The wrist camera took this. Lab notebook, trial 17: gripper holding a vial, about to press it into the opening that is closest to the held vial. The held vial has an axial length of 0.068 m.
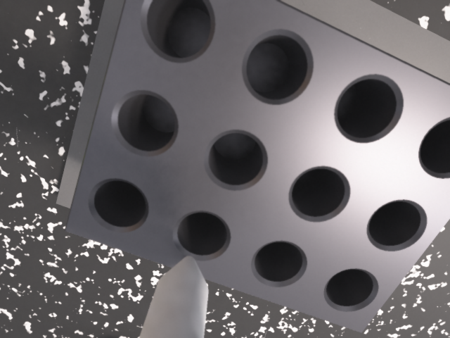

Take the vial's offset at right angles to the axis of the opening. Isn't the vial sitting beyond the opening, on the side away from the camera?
Yes

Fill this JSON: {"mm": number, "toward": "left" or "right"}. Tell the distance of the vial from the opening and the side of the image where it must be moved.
{"mm": 3, "toward": "right"}

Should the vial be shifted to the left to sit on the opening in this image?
No
